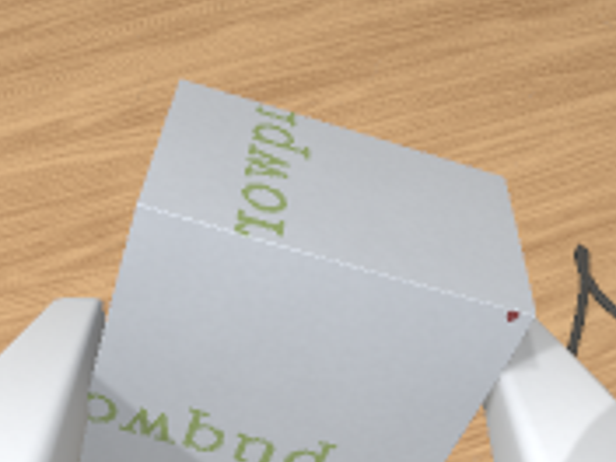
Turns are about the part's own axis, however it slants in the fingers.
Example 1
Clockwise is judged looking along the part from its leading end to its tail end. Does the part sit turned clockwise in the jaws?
No

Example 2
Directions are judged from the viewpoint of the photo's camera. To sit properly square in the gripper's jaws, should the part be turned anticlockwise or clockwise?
Anticlockwise

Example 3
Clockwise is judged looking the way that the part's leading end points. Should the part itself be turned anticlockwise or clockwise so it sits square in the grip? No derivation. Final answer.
Anticlockwise
